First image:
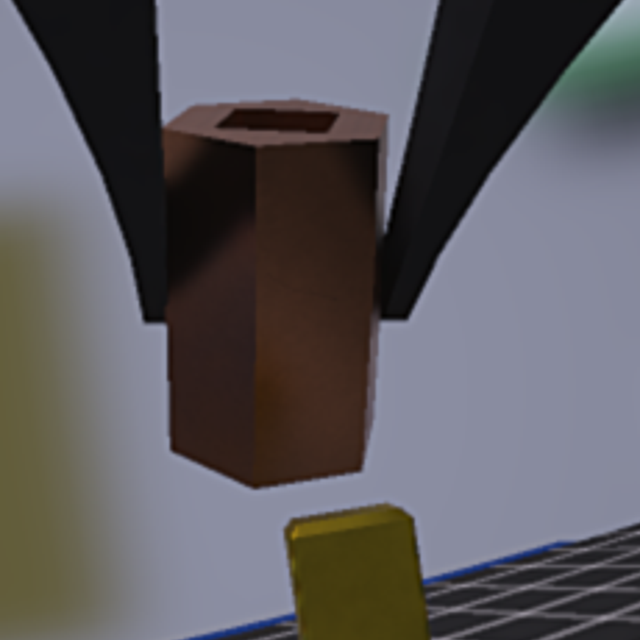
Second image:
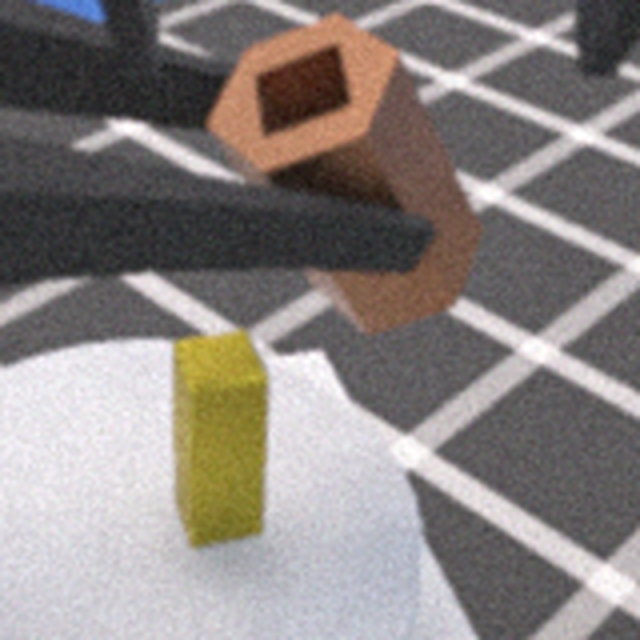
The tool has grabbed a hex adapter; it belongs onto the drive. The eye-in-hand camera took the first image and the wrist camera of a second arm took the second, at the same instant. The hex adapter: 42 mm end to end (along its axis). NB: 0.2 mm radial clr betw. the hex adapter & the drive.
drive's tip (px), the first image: [344, 513]
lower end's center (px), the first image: [274, 437]
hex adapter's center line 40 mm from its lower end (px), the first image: [279, 134]
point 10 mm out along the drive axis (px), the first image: [329, 417]
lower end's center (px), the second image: [398, 260]
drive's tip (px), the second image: [220, 355]
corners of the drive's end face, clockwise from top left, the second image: [178, 339], [244, 328], [264, 371], [195, 383]
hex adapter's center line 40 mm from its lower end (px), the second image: [306, 98]
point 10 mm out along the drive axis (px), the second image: [221, 303]
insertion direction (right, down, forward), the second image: [-0.02, 0.86, 0.51]
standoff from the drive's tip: 9.1 mm
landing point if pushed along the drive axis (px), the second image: [394, 306]
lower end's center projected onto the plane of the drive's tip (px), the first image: [285, 505]

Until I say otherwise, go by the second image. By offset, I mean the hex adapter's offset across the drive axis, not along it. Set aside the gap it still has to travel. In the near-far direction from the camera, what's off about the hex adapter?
It's too far from the camera.

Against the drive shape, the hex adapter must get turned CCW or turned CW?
CCW

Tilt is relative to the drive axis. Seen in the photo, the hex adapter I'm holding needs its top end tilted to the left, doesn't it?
No

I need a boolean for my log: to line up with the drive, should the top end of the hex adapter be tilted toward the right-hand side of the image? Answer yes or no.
yes

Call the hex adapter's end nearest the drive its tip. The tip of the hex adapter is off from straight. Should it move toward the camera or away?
toward

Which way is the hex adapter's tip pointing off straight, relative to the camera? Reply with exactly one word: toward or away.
away

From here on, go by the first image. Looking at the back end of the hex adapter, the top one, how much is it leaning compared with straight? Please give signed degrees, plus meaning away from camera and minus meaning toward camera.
-28°

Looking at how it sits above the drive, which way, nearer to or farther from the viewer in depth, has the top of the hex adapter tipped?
Toward the viewer

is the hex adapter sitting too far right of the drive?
no

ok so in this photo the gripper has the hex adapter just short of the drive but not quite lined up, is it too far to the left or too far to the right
too far to the left
